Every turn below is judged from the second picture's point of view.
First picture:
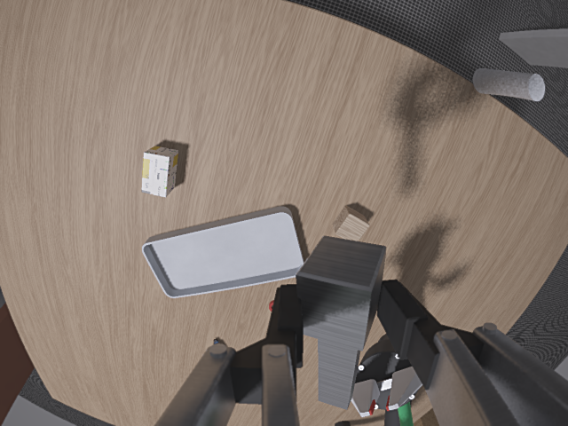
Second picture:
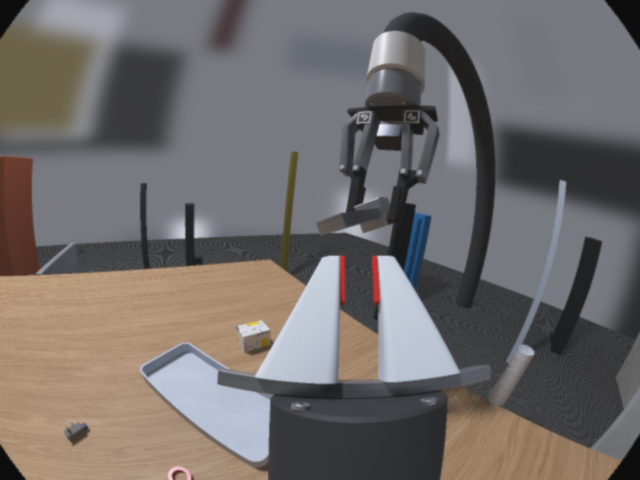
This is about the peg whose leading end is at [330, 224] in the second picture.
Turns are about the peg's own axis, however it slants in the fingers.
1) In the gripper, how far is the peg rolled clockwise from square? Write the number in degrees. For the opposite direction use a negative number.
-27
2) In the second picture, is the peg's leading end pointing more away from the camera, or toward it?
toward
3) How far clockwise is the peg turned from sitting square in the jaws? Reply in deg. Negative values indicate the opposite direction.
-27
